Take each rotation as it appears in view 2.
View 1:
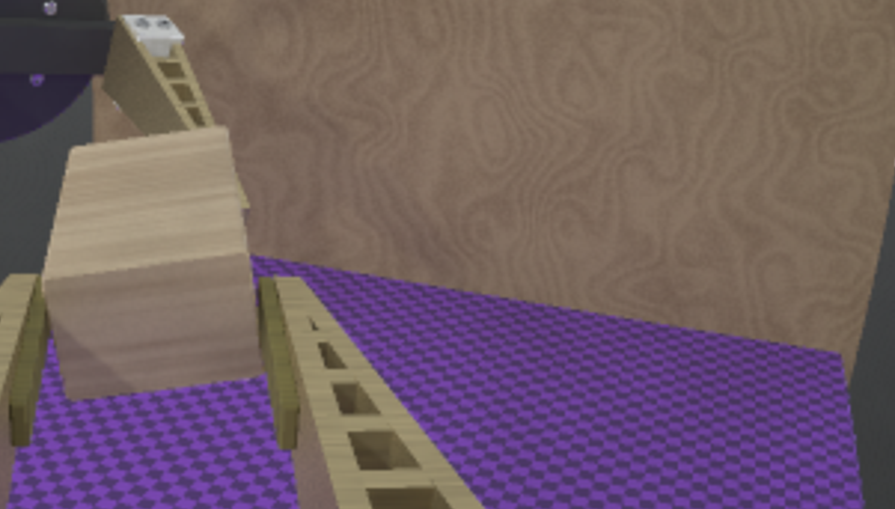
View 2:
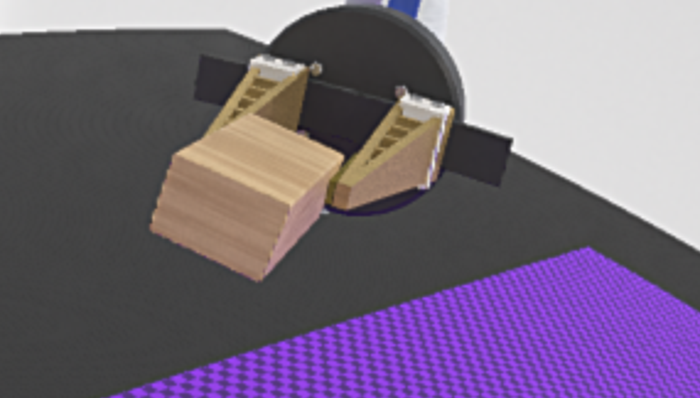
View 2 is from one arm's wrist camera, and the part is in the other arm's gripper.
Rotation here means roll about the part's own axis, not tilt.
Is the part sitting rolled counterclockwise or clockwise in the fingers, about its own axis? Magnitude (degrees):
clockwise, 9°
